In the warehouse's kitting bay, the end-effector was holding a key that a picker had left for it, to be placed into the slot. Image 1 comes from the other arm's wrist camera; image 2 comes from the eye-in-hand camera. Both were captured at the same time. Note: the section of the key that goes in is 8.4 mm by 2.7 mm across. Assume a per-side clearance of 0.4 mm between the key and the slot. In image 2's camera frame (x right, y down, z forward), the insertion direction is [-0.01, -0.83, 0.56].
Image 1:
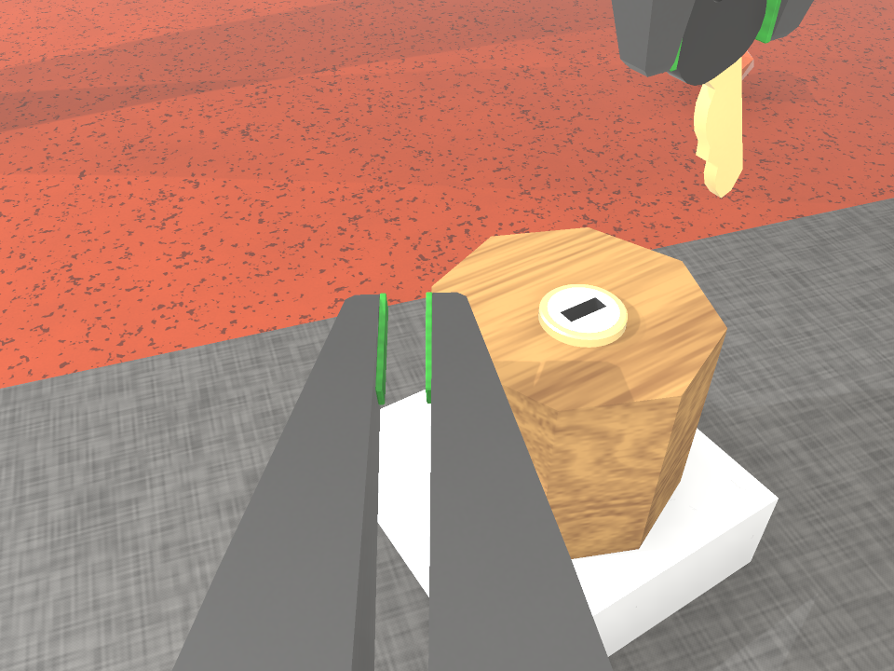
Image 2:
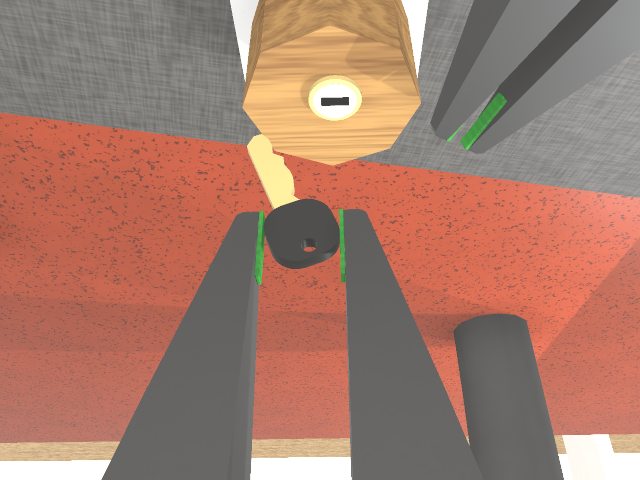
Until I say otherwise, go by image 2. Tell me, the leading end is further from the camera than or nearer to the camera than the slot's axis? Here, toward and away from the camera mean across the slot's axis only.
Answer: nearer

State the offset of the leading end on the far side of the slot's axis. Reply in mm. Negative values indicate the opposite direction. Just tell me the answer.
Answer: -6

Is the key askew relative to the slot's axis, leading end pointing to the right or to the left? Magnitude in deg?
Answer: left, 21.1 deg

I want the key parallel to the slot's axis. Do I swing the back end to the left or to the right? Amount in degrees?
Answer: left, 21.1 deg

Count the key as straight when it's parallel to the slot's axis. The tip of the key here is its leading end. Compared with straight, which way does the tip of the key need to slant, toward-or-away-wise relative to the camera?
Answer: Toward the camera

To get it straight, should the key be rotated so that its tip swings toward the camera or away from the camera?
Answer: Toward the camera

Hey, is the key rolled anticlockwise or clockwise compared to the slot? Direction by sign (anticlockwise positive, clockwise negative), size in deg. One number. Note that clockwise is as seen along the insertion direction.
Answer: 0.4

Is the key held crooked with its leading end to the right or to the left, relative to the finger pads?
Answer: left

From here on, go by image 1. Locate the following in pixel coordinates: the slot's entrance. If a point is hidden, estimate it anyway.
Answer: (583, 309)

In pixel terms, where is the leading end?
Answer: (720, 190)

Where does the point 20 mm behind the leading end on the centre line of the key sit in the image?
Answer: (717, 105)

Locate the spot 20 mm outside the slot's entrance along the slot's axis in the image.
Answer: (596, 224)

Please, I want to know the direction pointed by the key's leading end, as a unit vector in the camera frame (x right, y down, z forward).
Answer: [0.29, 0.57, 0.77]

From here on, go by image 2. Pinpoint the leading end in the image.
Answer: (258, 138)

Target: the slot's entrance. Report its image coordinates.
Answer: (335, 101)

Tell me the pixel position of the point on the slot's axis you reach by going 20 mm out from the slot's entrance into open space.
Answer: (336, 145)

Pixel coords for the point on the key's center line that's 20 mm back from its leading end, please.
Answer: (280, 186)

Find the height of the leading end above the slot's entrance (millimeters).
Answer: 24 mm

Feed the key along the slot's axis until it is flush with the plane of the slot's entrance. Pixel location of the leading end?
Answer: (263, 84)

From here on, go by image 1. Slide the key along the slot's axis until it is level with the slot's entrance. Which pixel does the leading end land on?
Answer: (693, 292)

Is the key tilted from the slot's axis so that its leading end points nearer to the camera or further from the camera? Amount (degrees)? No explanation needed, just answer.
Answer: further, 17.2 deg

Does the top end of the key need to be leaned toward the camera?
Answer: No
